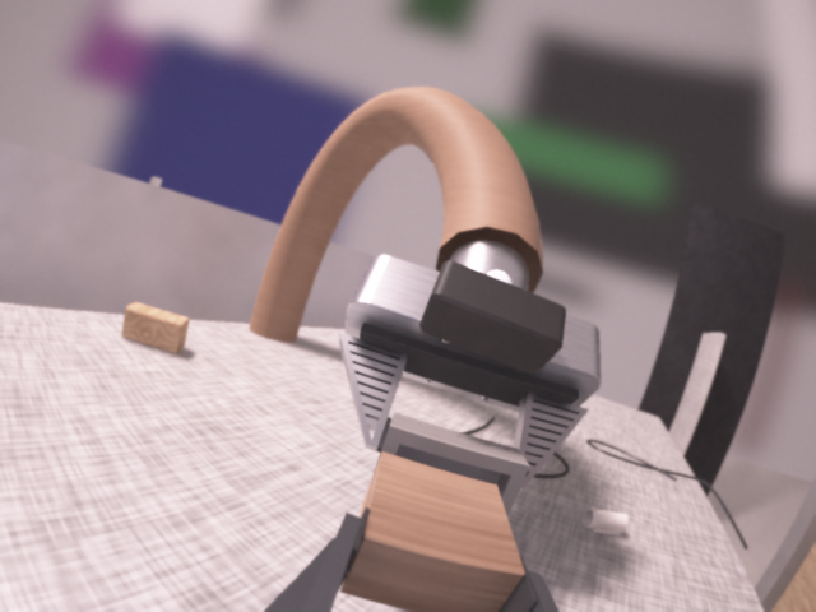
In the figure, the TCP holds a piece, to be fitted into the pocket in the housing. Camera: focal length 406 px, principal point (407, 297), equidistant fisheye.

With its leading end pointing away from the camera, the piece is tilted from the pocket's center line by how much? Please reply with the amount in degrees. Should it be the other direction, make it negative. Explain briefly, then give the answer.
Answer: Leading end at (429, 494)
50 mm back along its center line: (431, 581)
If it were straight, that would be at (430, 566)
The difference has a component of 16.4 px away from the camera
At about 2.6 px/mm, that's 16.4 / 2.6 = 6.3 mm
Its rear end leans asin(6.3 / 50) = 7° that way, so its leading end points towards the camera
=> -7

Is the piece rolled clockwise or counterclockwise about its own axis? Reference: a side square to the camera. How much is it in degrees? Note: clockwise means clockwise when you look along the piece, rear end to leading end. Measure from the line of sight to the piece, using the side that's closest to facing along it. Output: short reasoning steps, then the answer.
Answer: Across its leading end, its midline runs from (372, 476) to (484, 509)
Square to the camera, that would run from (370, 495) to (489, 491)
So it's rolled about 22° clockwise
=> 22° clockwise

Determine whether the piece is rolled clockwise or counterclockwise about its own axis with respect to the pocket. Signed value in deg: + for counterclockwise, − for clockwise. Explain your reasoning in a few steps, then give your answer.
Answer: Across its leading end, its midline runs from (372, 476) to (484, 509)
Matched to the pocket, that would run from (372, 478) to (485, 507)
So it's rolled about 2° clockwise
=> -2

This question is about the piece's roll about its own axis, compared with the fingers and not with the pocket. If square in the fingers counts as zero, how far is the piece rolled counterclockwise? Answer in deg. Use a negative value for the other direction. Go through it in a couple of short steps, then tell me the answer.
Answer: Across its leading end, its midline runs from (372, 476) to (484, 509)
Square in the fingers, that would run from (373, 475) to (483, 511)
So it's rolled about 2° counterclockwise
=> 2
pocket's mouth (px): (445, 488)
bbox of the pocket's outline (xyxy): [380, 443, 511, 527]
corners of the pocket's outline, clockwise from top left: (399, 443), (511, 475), (488, 527), (380, 497)
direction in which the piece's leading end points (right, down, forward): [0.04, -0.09, 1.00]
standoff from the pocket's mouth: 6.1 mm
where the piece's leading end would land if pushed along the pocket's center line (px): (429, 488)
